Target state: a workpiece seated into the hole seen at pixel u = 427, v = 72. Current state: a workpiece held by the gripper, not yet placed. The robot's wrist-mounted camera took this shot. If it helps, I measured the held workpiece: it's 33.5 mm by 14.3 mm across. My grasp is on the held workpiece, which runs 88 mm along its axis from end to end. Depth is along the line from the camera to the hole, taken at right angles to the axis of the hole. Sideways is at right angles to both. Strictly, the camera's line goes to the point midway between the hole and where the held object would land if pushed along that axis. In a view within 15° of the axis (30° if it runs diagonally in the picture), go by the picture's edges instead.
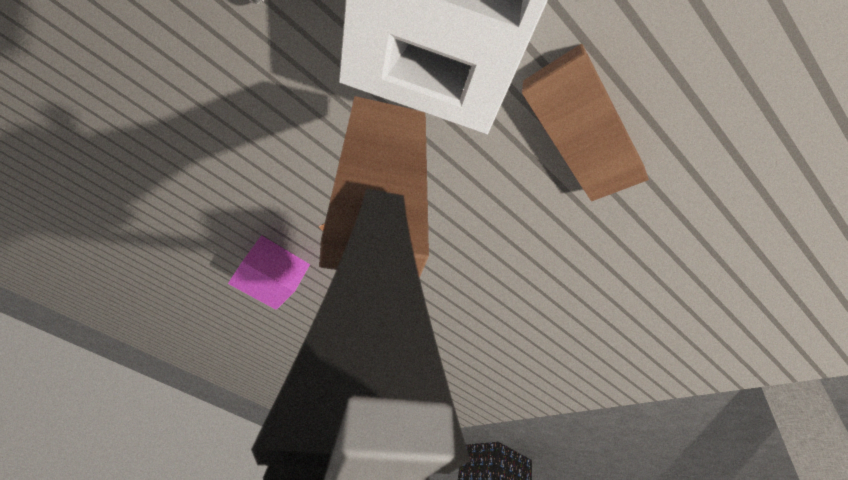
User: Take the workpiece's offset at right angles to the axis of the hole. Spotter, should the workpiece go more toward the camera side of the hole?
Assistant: Yes
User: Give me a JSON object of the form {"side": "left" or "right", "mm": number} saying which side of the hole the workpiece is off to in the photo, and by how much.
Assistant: {"side": "left", "mm": 5.7}
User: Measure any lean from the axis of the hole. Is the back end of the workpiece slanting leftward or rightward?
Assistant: It slants rightward.
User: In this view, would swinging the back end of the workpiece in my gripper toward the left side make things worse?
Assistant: No
